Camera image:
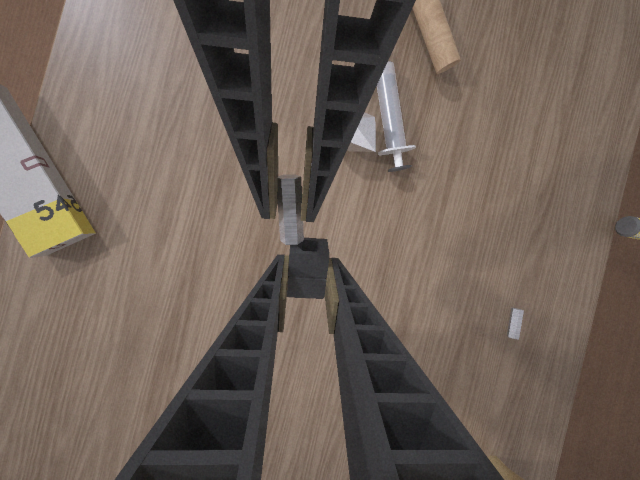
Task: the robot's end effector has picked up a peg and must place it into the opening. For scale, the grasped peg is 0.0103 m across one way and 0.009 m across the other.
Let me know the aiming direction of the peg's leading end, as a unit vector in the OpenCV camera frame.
[0.01, 0.92, 0.39]
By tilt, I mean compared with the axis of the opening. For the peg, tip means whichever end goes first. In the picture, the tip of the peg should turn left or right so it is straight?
left
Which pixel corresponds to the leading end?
[292, 240]
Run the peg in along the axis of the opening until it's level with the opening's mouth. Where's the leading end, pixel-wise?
[292, 243]
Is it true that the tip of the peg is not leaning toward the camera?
No
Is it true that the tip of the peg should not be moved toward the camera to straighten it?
Yes
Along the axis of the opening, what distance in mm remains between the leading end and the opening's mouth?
1.1 mm
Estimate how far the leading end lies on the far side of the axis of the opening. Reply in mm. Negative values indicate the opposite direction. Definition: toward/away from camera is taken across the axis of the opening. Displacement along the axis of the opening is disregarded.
0.9
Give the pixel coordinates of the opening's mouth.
[309, 245]
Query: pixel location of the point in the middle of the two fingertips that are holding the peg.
[289, 207]
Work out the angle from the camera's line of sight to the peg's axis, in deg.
67
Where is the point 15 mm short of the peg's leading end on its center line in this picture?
[290, 208]
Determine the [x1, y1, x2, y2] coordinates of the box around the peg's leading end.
[281, 236, 303, 245]
